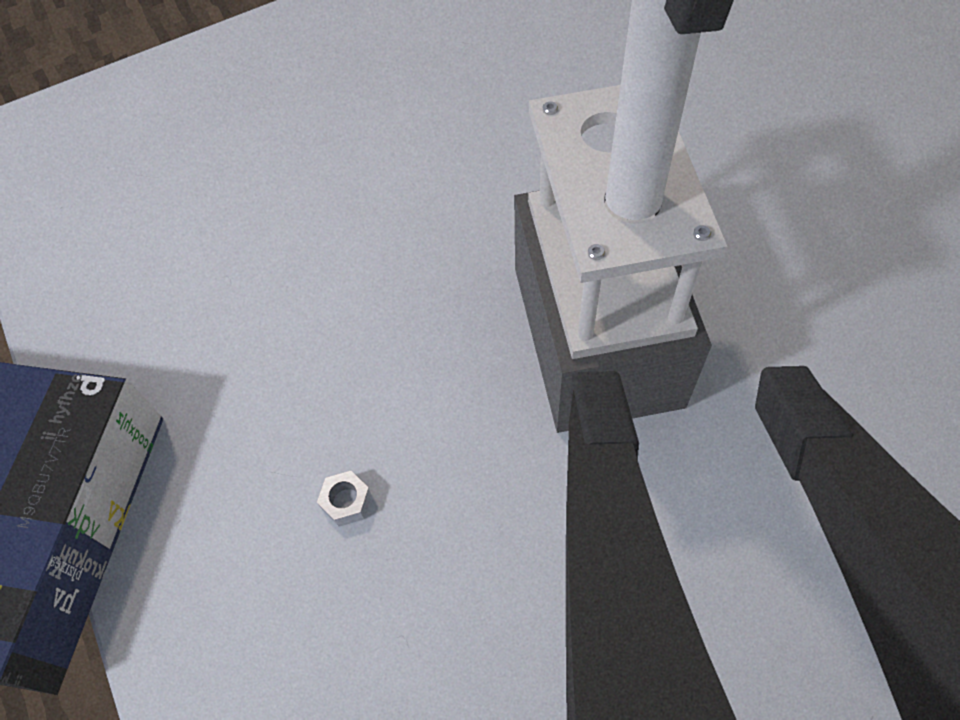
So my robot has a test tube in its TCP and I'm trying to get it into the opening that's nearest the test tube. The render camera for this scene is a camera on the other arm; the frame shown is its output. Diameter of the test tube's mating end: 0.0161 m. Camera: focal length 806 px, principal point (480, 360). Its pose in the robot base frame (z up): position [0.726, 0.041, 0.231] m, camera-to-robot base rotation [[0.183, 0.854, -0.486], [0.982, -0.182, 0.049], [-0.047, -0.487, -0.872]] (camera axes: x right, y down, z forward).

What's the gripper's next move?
It's lined up and straight, so guide it straight in.
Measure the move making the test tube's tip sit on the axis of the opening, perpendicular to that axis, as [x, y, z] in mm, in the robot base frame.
[0.0, -0.1, 0.0]
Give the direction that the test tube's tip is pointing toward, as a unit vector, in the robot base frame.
[0.00, 0.00, -1.00]
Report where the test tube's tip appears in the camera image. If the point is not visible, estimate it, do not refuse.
(633, 200)
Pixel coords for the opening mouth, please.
(633, 200)
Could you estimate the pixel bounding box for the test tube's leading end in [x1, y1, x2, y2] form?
[608, 181, 658, 219]
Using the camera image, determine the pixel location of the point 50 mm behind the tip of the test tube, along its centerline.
(659, 58)
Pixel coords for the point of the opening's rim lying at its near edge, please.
(628, 223)
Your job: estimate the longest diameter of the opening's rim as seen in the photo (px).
58 px
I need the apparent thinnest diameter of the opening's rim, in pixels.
45 px
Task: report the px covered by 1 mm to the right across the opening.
3.5
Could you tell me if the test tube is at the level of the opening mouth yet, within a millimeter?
yes
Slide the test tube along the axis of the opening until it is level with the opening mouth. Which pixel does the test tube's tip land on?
(633, 200)
